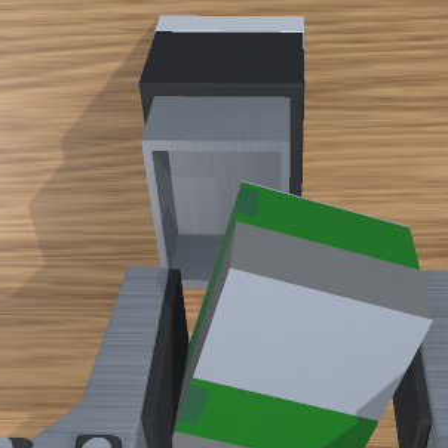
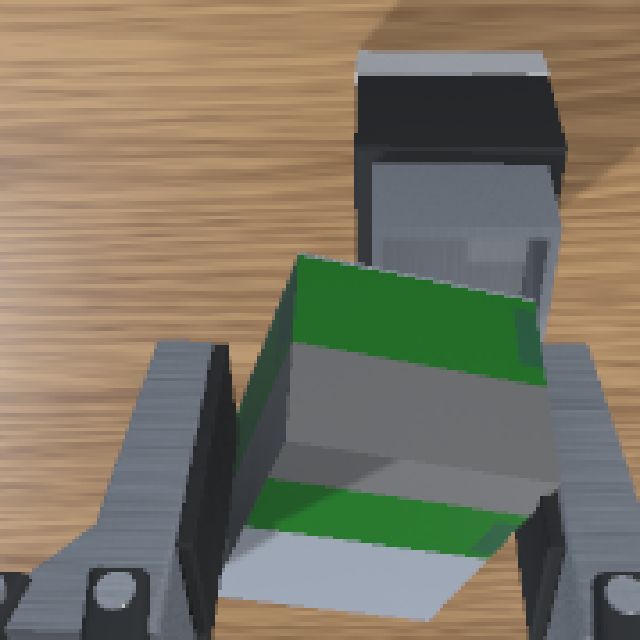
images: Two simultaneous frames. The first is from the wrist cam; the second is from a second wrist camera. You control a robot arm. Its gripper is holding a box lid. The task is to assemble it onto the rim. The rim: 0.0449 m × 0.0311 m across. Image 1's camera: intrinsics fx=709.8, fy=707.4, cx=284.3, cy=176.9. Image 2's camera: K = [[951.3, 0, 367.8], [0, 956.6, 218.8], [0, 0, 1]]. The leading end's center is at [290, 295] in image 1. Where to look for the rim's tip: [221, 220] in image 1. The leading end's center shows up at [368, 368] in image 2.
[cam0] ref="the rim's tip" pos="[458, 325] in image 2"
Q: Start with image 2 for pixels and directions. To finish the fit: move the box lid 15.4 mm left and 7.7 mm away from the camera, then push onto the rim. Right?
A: No. That move goes the wrong way. Swing the box lid's rear end 9 degrees towards the camera, pivoting on its leading end. Turn it 17 degrees counterclockwise, as seen from its rear end. Move the box lid 15.4 mm right and 7.7 mm away from the camera. Then slide it straight on.
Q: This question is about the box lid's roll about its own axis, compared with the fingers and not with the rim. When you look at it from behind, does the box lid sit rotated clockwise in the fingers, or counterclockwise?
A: clockwise
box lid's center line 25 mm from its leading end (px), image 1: [289, 380]
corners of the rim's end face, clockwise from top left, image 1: [141, 140], [289, 141], [288, 288], [163, 287]
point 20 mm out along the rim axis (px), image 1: [213, 285]
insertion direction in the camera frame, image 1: [0.01, -0.62, 0.78]
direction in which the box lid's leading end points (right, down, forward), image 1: [0.01, -0.49, 0.87]
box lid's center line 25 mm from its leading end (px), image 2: [368, 517]
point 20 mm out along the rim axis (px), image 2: [467, 413]
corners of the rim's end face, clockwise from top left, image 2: [372, 225], [562, 227], [532, 410], [370, 408]
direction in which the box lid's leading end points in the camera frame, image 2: [0.00, -0.74, 0.67]
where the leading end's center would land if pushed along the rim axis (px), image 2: [369, 296]
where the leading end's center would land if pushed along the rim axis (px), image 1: [290, 242]
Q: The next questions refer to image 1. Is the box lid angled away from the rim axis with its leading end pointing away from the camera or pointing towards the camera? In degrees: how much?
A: away, 9 degrees
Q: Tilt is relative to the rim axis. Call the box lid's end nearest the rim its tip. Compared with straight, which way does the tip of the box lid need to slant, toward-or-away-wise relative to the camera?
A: Toward the camera
